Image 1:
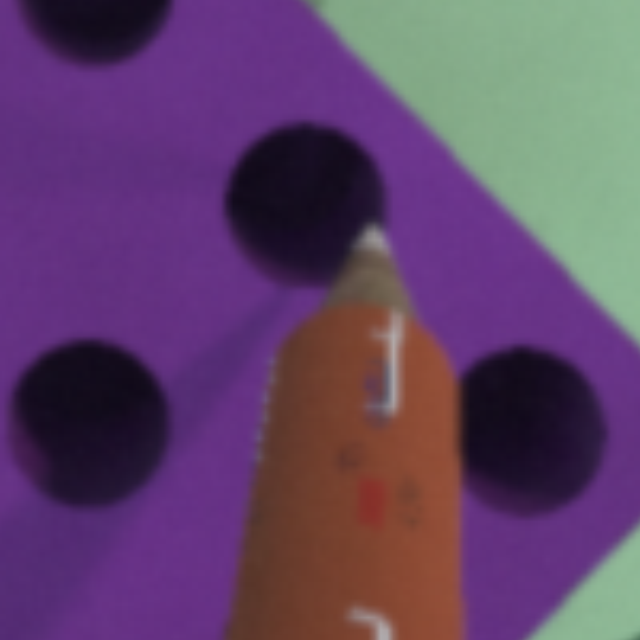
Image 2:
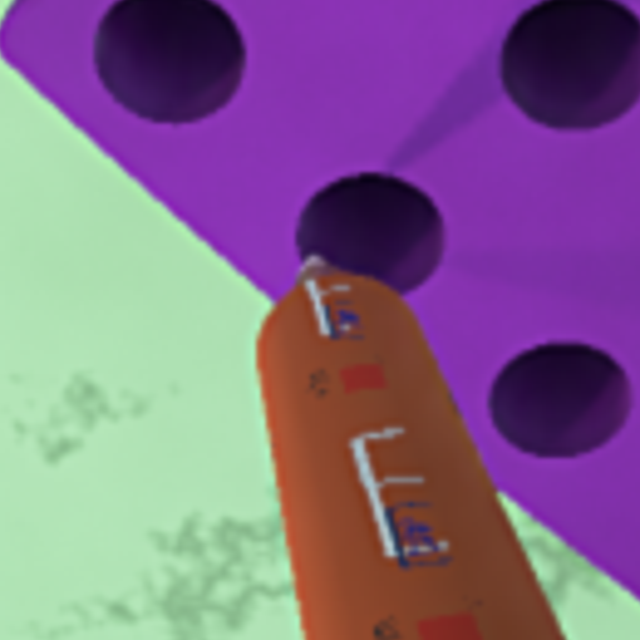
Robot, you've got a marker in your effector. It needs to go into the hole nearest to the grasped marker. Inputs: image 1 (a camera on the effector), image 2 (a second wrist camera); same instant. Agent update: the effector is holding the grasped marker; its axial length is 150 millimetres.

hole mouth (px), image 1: (306, 205)
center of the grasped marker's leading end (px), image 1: (373, 234)
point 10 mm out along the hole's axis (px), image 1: (312, 219)
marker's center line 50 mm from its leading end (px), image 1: (357, 462)
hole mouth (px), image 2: (370, 238)
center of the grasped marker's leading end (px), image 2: (313, 263)
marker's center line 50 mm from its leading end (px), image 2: (352, 391)
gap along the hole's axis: 0.98 cm
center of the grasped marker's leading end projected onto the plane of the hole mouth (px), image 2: (317, 226)
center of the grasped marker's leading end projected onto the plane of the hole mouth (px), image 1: (364, 220)

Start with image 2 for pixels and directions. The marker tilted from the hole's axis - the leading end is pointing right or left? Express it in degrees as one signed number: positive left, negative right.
6

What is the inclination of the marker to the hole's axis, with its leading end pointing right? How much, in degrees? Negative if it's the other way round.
-6

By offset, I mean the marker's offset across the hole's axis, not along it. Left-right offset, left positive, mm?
6.9 mm

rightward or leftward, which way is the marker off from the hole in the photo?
leftward

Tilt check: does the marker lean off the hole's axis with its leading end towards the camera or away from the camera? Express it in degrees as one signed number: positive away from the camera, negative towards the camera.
14

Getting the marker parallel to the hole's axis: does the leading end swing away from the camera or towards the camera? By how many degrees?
towards, 14°

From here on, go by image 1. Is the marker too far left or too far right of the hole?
right

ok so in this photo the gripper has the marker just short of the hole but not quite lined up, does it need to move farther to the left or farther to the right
farther to the left
